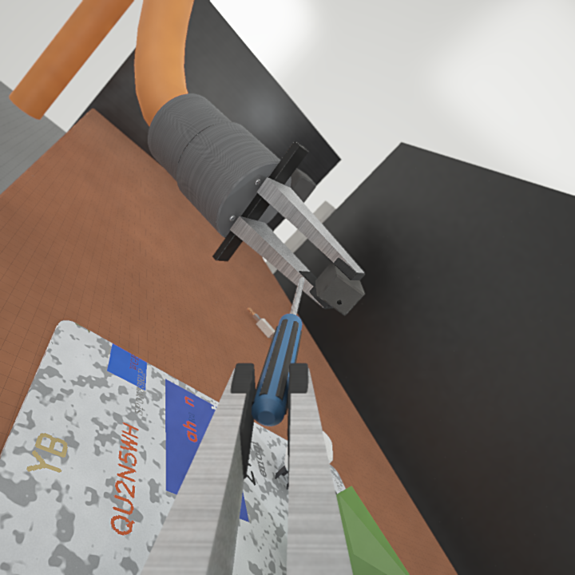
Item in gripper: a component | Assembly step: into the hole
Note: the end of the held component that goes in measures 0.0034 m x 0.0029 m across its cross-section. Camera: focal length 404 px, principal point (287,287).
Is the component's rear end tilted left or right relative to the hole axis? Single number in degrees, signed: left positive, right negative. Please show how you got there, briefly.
Tip at (302,279)
50 mm back along its center line: (294,310)
If it were straight, that would be at (303,314)
The difference has a component of 8.5 px left
At about 1.88 px/mm, that's 8.5 / 1.88 = 4.5 mm
Its rear end leans asin(4.5 / 50) = 5° that way, so its tip points right
=> 5
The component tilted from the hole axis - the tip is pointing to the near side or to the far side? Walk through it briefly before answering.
Tip at (302,279)
50 mm back along its center line: (294,310)
If it were straight, that would be at (303,314)
The difference has a component of 5.2 px to the near side
At about 1.69 px/mm, that's 5.2 / 1.69 = 3.1 mm
Its rear end leans asin(3.1 / 50) = 4° that way, so its tip points to the far side
=> Far side
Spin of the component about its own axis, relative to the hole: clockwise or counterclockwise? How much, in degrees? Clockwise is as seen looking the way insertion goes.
Unclear from this view: somewhere between 12° clockwise and 40° counterclockwise. A closer look or another angle would help.
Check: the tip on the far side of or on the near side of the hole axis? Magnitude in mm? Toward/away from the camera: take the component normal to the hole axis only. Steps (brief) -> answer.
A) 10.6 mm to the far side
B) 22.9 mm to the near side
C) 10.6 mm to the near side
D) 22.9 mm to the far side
Tip at (302,279), hole at (339,302)
Gap along the axis ≈ 5.6 mm
Pushed straight in, it lands at (302,276)
Its miss has a component of 31.4 px to the near side
Scale that way ≈ 1.37 px/mm
Offset = 31.4 / 1.37 = 22.9 mm
=> B
